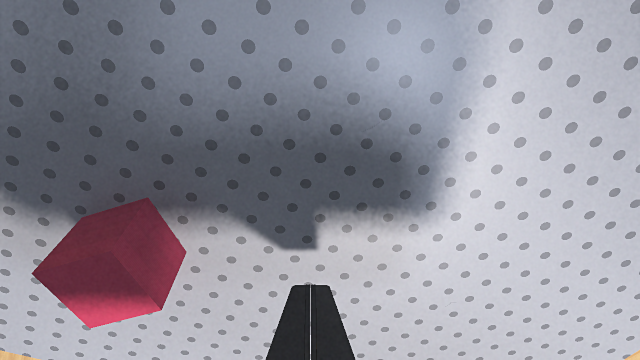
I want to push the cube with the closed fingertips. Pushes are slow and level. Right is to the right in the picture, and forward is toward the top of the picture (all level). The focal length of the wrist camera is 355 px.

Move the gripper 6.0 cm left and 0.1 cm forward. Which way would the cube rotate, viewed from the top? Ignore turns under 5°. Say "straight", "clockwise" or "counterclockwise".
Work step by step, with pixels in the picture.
The push goes from [310, 290] to [127, 291].
In the picture, it goes mostly left.
The center of mass is at [119, 261]. Projected to the push's height, it's at [115, 268].
The push's line passes below the center of mass.
Pushing left, below the center of mass, turns it clockwise.
Answer: clockwise
